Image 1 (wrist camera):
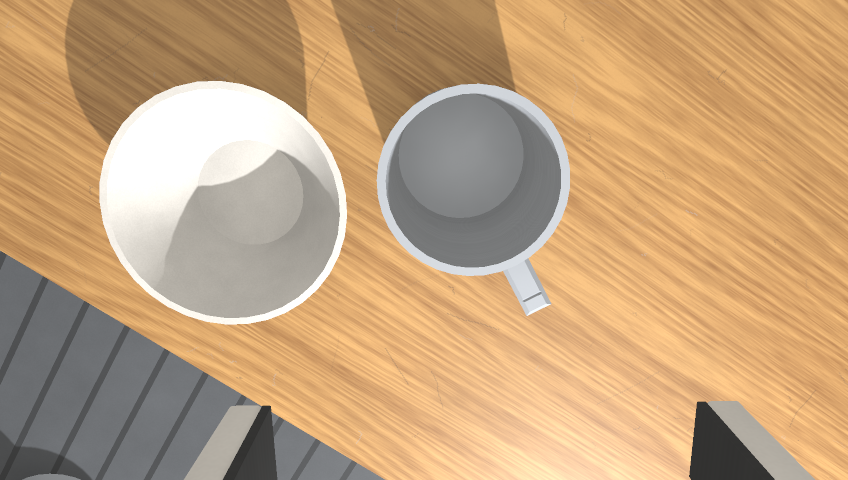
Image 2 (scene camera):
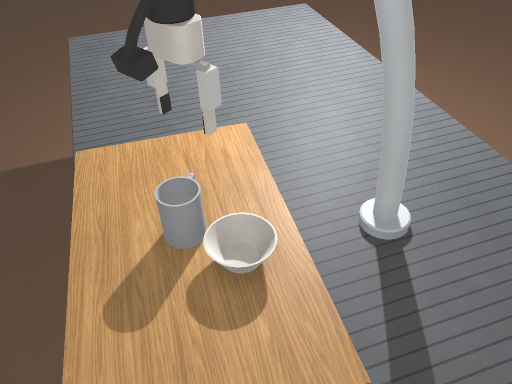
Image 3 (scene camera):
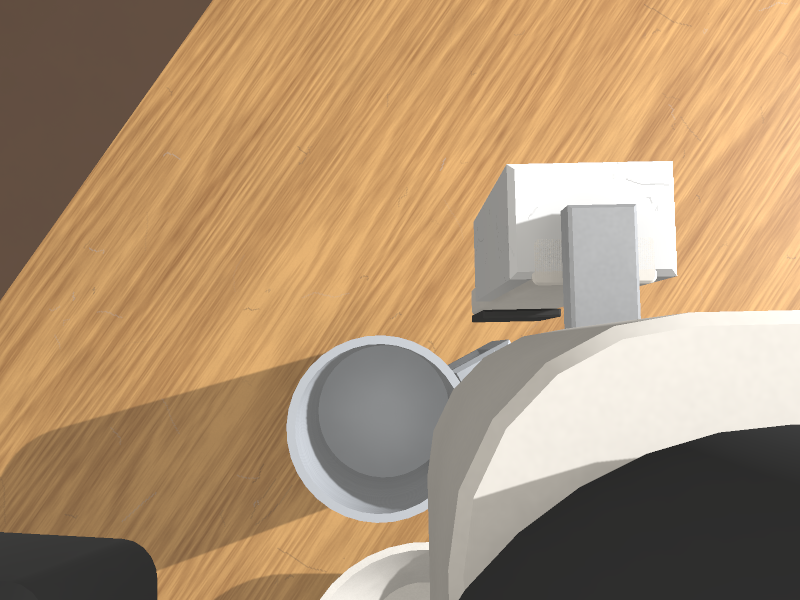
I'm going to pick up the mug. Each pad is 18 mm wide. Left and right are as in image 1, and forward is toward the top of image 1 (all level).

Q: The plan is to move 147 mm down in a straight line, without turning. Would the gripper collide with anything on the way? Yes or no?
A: No
